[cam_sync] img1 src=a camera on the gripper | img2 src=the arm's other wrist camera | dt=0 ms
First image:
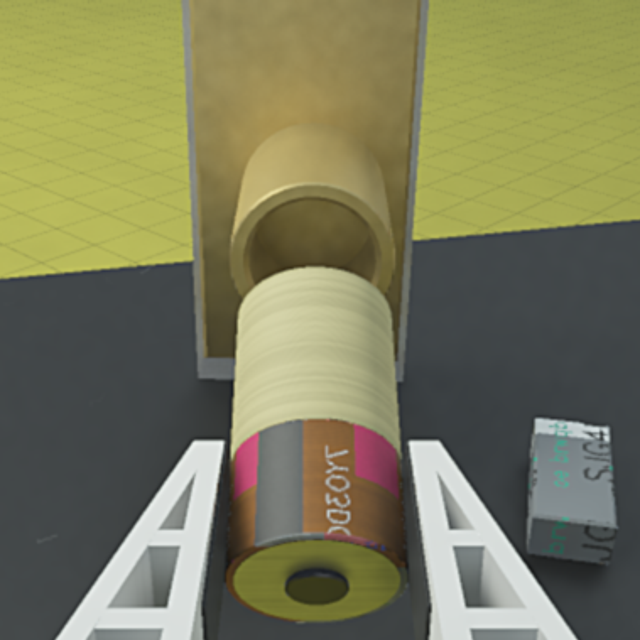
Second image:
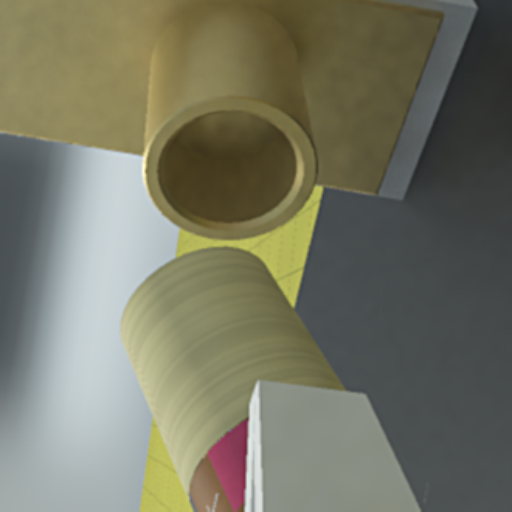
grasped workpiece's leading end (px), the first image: [314, 320]
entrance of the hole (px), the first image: [312, 263]
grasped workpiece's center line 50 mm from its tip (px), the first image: [316, 583]
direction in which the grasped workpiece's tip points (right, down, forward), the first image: [-0.01, -0.78, 0.62]
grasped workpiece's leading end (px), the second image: [197, 308]
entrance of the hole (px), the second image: [230, 172]
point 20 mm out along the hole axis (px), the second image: [233, 236]
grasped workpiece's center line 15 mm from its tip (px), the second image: [233, 377]
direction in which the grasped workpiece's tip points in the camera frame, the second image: [-0.36, -0.55, 0.76]
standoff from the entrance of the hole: 40.8 mm
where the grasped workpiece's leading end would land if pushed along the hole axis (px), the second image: [196, 165]
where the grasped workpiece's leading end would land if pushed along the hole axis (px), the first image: [315, 232]

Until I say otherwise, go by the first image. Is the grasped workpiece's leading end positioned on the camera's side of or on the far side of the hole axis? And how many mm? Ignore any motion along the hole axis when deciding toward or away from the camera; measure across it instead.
camera's side, 6.8 mm

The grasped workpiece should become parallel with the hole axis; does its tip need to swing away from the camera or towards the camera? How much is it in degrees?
away, 21.2°

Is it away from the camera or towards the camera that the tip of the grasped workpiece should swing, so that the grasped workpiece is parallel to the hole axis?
away

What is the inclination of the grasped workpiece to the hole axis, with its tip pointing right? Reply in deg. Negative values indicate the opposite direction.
-0.5

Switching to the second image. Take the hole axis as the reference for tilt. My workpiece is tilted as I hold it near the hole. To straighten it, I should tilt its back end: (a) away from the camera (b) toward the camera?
b
